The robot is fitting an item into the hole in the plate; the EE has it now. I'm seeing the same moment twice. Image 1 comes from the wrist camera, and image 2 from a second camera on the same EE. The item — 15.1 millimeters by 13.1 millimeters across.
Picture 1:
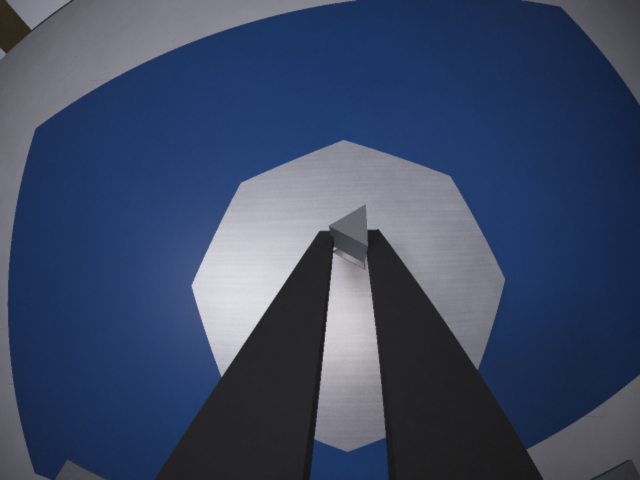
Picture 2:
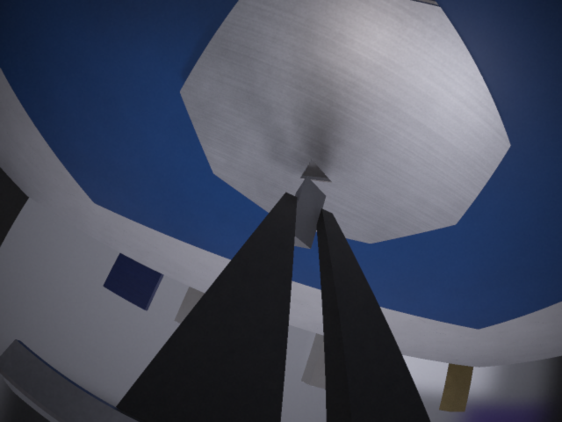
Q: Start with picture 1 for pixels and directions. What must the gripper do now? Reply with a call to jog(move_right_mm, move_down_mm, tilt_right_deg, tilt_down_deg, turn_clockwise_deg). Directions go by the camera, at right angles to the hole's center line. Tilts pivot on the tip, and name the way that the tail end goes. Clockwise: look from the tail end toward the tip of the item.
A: jog(0.0, 0.0, 0, 0, 0)

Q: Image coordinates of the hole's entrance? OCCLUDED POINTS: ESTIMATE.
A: (353, 251)

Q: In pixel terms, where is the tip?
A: (353, 246)

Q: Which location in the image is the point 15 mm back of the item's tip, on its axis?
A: (353, 236)

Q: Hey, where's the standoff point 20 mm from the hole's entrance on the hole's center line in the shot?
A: (353, 239)

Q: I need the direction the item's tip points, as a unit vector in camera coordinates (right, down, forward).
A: [0.10, 0.27, 0.96]

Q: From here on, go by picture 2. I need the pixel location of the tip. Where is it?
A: (309, 188)

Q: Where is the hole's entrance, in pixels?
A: (314, 174)

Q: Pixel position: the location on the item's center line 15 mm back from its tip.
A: (301, 214)

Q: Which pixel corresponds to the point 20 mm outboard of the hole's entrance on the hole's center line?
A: (303, 206)

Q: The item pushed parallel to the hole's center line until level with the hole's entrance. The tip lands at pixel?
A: (314, 174)

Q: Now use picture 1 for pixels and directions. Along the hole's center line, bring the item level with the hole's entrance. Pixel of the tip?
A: (353, 251)
